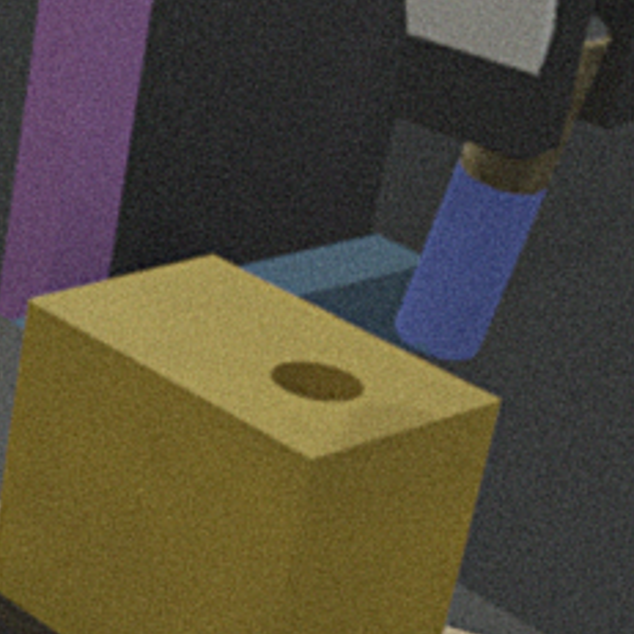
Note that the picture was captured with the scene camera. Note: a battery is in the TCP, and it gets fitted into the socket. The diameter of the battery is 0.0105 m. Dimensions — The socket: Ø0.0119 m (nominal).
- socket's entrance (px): [317, 381]
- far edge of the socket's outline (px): [321, 363]
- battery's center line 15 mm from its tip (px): [477, 235]
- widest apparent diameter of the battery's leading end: 83 px
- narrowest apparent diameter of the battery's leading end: 39 px
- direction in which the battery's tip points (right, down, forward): [-0.17, 0.80, 0.58]
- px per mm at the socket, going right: 8.1
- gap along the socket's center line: 9 mm
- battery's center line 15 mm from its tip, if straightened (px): [461, 226]
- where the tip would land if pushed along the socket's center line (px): [421, 400]

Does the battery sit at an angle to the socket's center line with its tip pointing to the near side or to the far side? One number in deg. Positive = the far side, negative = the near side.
6

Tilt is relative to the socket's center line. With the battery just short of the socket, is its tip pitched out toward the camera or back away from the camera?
Back away from the camera

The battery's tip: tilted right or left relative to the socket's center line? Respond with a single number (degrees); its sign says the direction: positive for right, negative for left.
-8

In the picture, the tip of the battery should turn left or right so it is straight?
right
